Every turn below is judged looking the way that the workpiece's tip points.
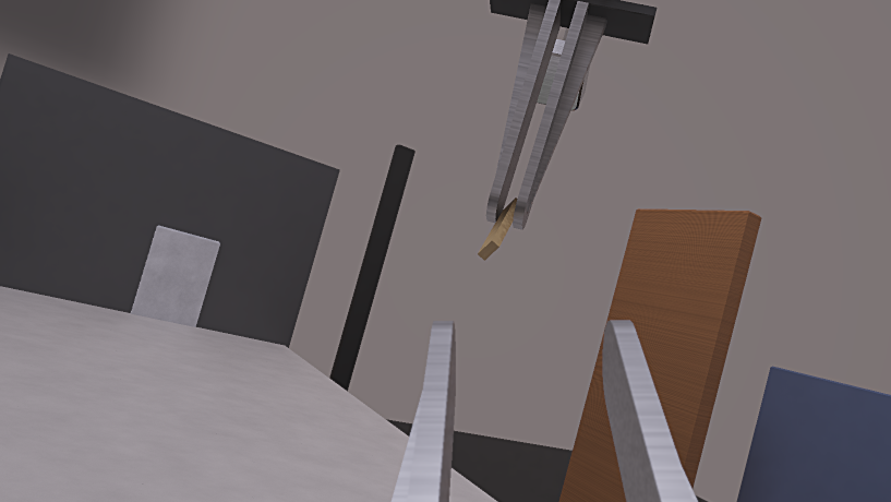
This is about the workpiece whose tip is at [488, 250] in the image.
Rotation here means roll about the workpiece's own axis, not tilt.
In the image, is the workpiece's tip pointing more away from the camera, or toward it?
toward
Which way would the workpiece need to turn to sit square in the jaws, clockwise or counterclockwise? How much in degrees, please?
clockwise, 32°
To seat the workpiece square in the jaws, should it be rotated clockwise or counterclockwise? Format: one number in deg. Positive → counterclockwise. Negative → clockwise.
-32
